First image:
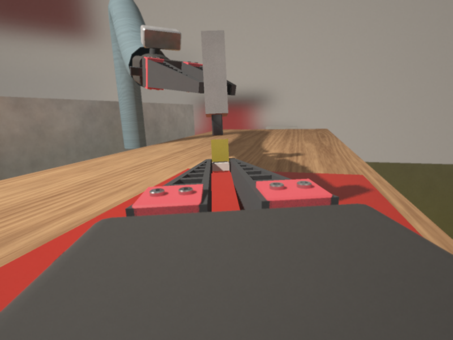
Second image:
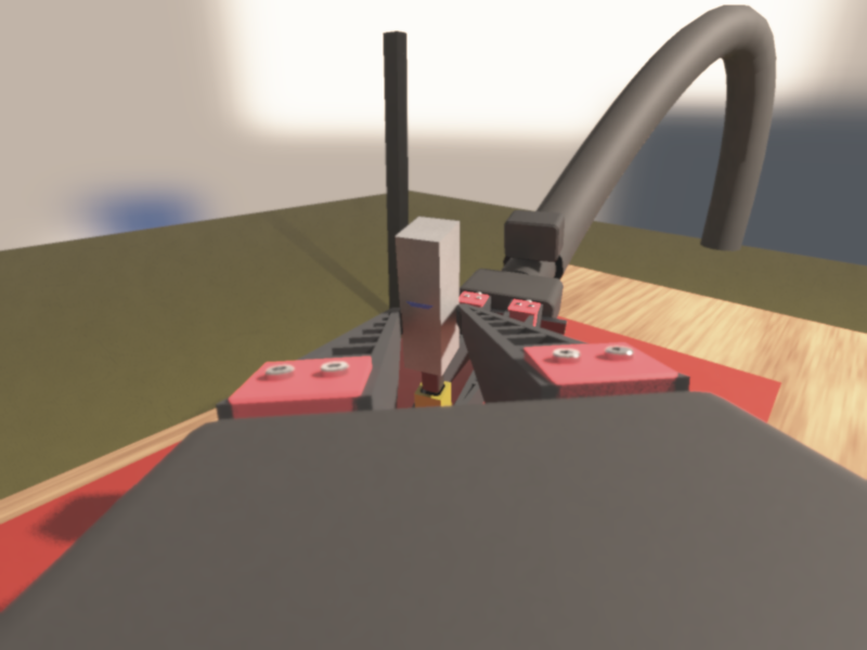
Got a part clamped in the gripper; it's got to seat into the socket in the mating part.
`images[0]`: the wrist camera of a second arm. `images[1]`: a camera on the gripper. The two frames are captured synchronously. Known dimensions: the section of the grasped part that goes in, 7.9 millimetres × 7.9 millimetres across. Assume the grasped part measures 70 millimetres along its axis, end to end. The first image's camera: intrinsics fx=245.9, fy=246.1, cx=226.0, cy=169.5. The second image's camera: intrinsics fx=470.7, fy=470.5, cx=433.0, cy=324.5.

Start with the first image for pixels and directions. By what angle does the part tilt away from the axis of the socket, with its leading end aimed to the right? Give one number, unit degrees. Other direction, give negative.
0

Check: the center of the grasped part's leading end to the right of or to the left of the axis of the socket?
Left

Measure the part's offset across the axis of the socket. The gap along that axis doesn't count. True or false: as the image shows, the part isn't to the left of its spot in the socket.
False

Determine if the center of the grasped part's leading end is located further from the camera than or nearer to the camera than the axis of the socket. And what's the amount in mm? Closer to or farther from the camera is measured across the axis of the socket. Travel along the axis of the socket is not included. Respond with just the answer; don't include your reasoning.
Further, 1.8 mm

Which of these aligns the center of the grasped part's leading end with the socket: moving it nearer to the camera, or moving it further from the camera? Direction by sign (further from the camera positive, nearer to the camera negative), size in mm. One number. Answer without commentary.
-1.8

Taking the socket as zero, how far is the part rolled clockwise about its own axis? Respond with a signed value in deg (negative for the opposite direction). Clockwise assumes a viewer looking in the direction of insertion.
0

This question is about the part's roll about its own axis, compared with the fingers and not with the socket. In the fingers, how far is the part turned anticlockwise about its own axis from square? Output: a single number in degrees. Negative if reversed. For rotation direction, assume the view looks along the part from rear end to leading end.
-25

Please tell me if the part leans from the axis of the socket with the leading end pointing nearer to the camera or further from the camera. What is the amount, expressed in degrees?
0 degrees
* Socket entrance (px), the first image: (219, 139)
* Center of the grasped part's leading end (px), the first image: (217, 135)
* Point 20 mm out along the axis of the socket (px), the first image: (218, 111)
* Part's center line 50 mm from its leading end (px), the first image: (214, 65)
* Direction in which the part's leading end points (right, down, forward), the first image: [0.05, 0.99, 0.10]
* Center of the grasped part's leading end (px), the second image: (433, 385)
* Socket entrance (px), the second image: (432, 388)
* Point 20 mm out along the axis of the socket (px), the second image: (431, 350)
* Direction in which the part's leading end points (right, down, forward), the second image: [0.02, 0.85, 0.53]
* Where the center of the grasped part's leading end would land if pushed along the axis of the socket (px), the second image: (433, 391)
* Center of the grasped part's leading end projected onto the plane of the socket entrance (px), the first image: (217, 139)
